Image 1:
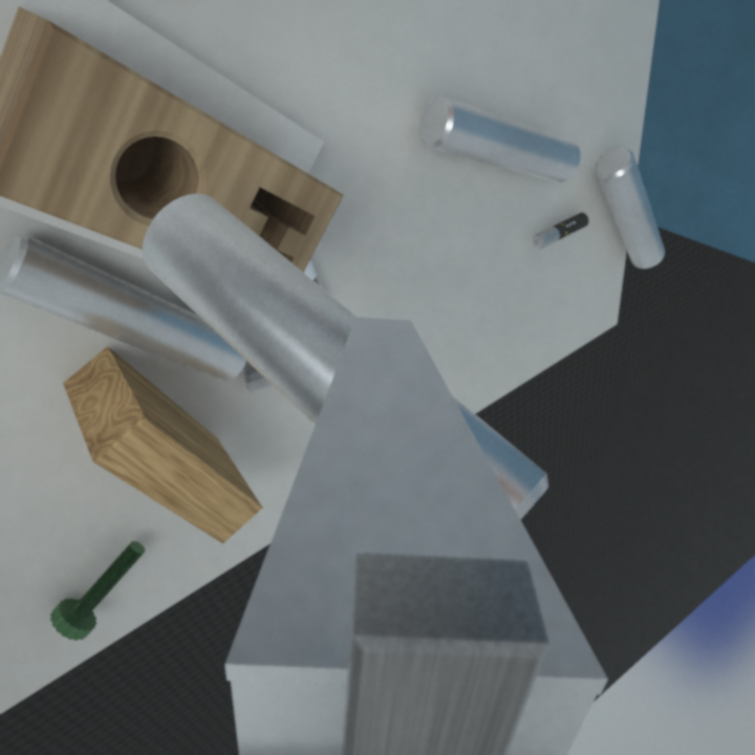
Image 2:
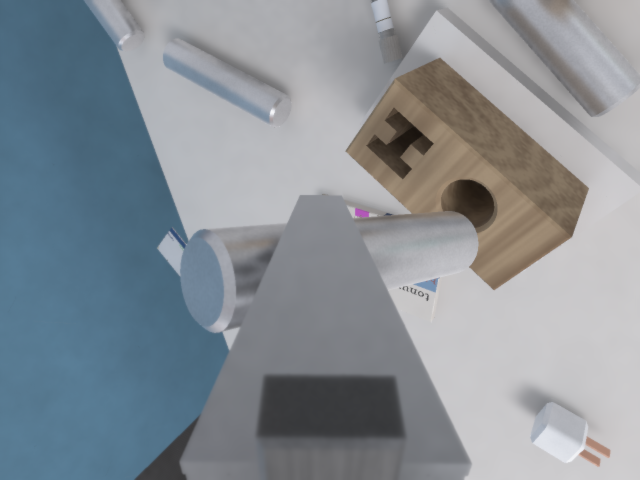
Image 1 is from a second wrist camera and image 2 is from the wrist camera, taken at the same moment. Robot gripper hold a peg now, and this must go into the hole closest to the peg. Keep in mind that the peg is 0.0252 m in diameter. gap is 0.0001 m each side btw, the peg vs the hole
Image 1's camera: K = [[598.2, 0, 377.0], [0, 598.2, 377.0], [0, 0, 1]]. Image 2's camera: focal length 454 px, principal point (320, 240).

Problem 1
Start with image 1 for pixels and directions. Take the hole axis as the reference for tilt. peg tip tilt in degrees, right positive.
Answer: -15.1
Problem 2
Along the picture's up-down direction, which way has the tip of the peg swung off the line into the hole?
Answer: Upward
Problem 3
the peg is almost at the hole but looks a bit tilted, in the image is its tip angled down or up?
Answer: its tip is angled up.
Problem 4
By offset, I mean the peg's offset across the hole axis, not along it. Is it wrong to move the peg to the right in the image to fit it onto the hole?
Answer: No
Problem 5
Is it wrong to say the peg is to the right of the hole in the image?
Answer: Yes
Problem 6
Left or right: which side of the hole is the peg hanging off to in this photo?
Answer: left
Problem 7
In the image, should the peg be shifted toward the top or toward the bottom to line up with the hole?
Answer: Toward the top
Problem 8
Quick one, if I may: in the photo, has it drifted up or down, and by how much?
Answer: Down, 2.4 mm
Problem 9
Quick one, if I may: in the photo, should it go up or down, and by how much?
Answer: Up, 2.4 mm
